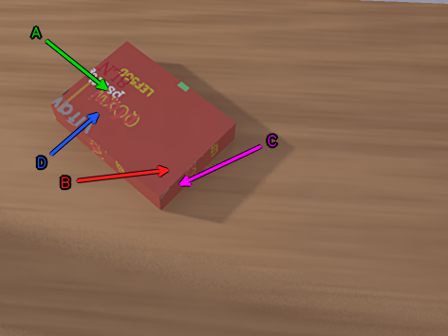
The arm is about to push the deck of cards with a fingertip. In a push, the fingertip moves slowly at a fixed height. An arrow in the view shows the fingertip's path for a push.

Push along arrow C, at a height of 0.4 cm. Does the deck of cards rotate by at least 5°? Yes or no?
Yes
